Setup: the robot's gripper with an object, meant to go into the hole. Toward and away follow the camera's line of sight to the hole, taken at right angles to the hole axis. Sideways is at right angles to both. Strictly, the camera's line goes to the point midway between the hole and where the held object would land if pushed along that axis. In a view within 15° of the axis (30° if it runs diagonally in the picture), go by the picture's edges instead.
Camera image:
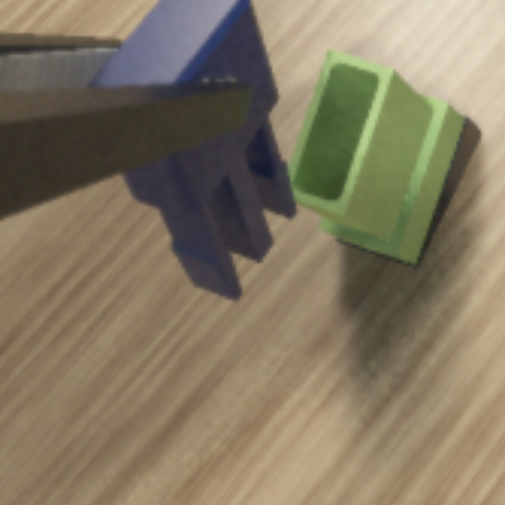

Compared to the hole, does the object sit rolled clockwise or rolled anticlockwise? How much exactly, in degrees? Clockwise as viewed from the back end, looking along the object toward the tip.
clockwise, 2 degrees

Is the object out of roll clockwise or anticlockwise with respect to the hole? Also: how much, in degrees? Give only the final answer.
clockwise, 2 degrees

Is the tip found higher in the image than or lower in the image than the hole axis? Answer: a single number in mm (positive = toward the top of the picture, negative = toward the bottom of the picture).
-22.2

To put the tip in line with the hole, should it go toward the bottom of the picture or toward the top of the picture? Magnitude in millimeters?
up, 22.2 mm

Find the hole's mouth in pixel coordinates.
(336, 131)

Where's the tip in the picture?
(246, 246)

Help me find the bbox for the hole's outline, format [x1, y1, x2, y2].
[290, 60, 382, 204]

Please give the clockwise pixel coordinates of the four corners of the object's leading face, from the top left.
(255, 194), (298, 210), (236, 302), (191, 285)

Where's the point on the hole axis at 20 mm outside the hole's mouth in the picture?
(287, 96)

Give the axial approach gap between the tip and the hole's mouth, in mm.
7.3 mm

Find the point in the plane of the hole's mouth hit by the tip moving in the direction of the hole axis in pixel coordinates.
(265, 254)

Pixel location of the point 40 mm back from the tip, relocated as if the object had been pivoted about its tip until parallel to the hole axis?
(108, 194)
